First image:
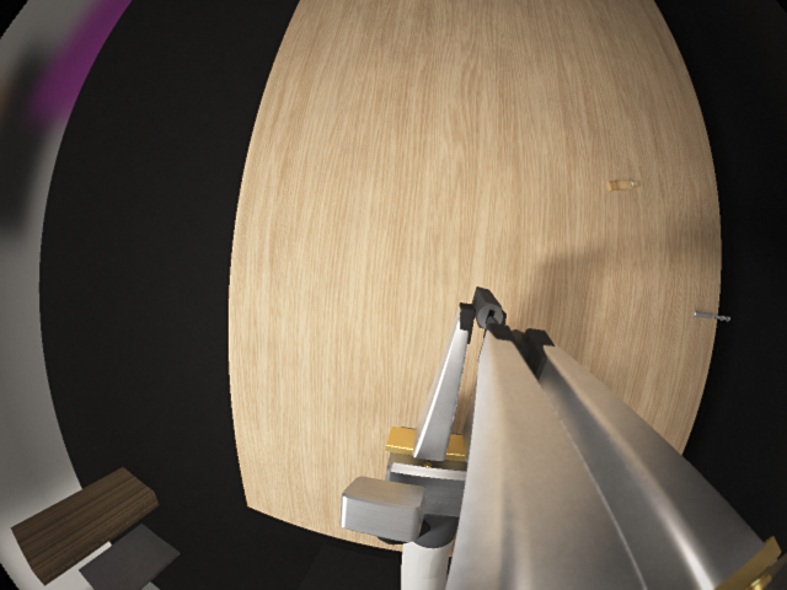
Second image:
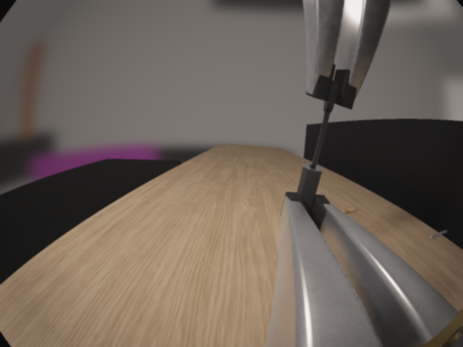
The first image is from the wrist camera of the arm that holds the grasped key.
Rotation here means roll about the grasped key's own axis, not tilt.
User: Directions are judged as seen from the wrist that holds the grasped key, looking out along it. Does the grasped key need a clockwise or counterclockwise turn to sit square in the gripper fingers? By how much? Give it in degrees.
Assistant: 14° counterclockwise
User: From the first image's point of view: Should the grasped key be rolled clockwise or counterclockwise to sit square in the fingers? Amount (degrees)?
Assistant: 14° counterclockwise
